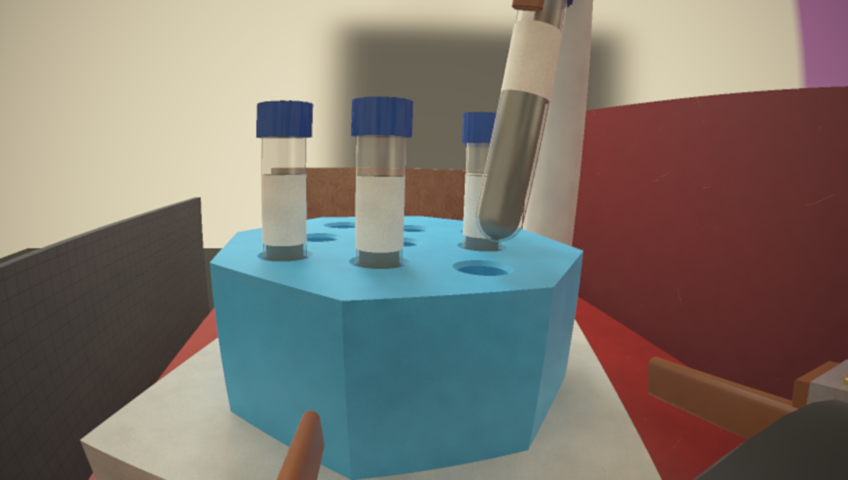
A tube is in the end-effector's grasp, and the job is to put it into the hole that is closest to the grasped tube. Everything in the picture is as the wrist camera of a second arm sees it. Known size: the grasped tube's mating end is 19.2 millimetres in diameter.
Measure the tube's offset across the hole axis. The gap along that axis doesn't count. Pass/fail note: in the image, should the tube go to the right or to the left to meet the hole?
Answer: To the left
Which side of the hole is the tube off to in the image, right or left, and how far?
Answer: Right, 3.6 mm
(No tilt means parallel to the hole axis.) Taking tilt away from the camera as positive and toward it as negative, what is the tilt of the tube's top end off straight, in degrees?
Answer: +2°
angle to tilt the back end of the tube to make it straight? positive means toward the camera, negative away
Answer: +2°
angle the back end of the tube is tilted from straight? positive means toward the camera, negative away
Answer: -2°
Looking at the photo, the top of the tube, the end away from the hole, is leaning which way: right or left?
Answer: right
